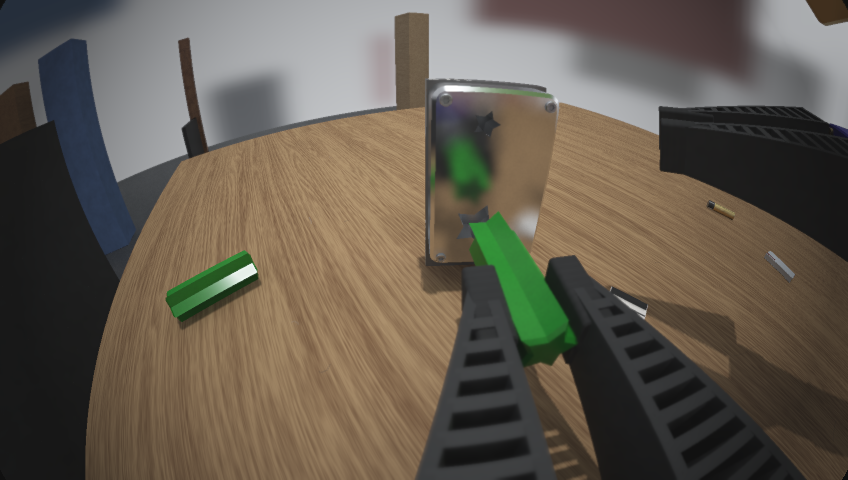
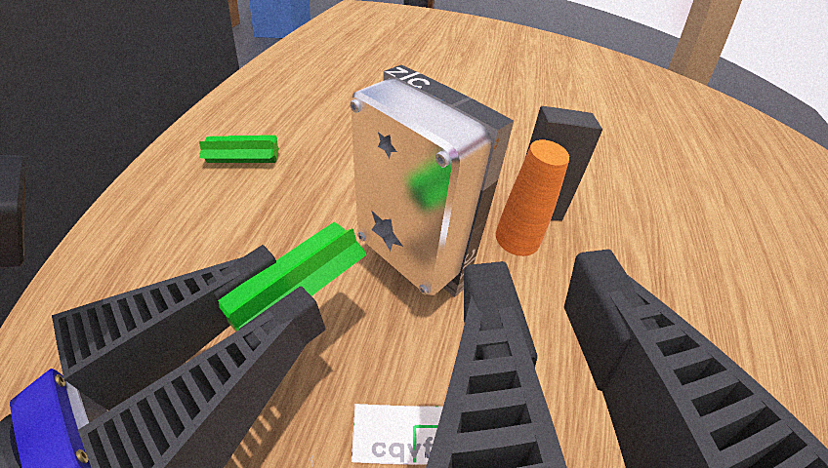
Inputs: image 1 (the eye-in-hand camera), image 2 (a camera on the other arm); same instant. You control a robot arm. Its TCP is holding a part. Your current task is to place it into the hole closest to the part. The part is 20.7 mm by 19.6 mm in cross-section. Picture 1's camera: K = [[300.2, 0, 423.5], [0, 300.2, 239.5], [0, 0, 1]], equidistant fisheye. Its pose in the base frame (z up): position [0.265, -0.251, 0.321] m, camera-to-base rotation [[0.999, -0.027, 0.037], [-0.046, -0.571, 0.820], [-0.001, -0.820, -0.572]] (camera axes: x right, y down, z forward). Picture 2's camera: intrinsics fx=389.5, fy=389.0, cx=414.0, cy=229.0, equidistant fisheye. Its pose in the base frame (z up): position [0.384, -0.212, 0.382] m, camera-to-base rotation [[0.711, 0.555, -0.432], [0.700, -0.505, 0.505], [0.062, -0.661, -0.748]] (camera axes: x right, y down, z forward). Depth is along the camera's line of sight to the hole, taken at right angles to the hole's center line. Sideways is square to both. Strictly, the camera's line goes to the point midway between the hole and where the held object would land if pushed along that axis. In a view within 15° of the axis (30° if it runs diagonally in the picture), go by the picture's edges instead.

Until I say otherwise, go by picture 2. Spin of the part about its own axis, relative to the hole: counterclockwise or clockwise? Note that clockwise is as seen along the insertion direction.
counterclockwise

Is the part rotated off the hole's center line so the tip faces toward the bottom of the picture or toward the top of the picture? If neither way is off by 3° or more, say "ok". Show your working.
Tip at [351, 240]
50 mm back along its center line: [256, 308]
If it were straight, that would be at [253, 307]
The difference has a component of 2.8 px toward the bottom of the picture
At about 2.61 px/mm, that's 2.8 / 2.61 = 1.1 mm
Its rear end leans asin(1.1 / 50) = 1° that way, so its tip points toward the top of the picture
=> ok

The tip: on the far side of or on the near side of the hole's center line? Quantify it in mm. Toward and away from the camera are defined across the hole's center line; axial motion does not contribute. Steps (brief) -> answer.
Picture 2: tip at [351, 240], hole at [385, 231]
Picture 1: tip at [488, 232], hole at [477, 226]
Let g be the gap along the axis, d the offset away from picture 2's camera, and s the offset downward in picture 2
s ≈ -5.2 mm
In picture 2 it looks 14.2 mm out along the axis: 0.89 g + 0.45 d + 0.01 s = 14.2
In picture 1 it looks 3.6 mm across the axis (right is positive): -0.83 d + 0.56 s = 3.6
Solving: g = 20.0 mm, d = -7.8 mm
=> near side, 7.8 mm

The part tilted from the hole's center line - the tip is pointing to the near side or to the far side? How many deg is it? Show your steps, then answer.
If it were straight, the part would be seen about 68° from end-on
It's seen about 64° from end-on
Its rear end leans 68 - 64 = 4° to the near side, so its tip points to the far side
=> far side, 4°

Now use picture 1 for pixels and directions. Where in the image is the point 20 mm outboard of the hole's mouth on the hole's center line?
[486, 251]

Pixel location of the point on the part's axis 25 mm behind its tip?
[508, 269]

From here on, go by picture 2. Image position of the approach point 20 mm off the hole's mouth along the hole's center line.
[352, 254]

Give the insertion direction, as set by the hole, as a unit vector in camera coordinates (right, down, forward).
[0.70, -0.51, 0.50]

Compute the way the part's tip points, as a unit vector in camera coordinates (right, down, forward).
[0.65, -0.50, 0.56]

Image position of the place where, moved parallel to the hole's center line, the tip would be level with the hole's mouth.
[385, 217]

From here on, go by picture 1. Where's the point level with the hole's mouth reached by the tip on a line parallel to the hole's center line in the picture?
[479, 209]
